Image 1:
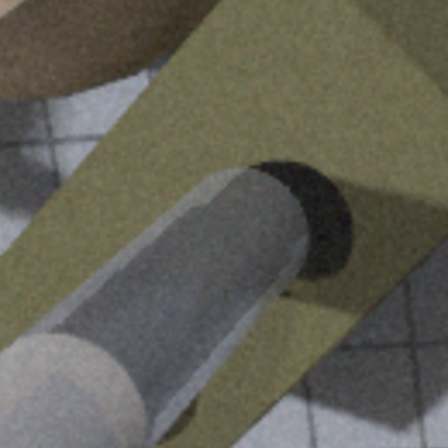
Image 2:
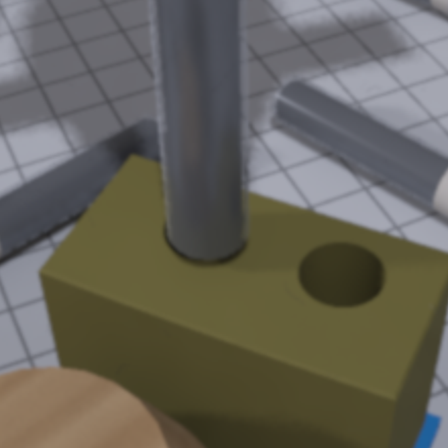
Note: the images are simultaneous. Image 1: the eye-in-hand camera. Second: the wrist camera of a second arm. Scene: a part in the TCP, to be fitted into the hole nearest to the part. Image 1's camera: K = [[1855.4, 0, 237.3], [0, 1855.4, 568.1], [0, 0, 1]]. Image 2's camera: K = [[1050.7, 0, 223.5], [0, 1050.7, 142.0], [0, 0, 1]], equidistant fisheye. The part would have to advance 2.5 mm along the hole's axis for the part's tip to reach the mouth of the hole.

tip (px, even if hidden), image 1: [246, 231]
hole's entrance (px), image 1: [284, 230]
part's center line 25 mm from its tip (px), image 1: [172, 306]
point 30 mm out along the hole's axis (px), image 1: [200, 321]
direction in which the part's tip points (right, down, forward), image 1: [0.27, -0.43, 0.86]
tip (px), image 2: [208, 233]
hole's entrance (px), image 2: [205, 229]
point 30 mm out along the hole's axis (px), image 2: [198, 91]
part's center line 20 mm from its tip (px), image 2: [204, 143]
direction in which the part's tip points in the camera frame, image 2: [0.02, 0.76, 0.65]
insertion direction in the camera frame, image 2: [0.02, 0.76, 0.65]
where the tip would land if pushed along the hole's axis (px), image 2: [209, 243]
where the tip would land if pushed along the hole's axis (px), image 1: [253, 224]
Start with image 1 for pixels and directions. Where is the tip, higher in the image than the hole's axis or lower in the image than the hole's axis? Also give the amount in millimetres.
0 mm
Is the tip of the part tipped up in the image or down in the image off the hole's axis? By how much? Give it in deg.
0.0°
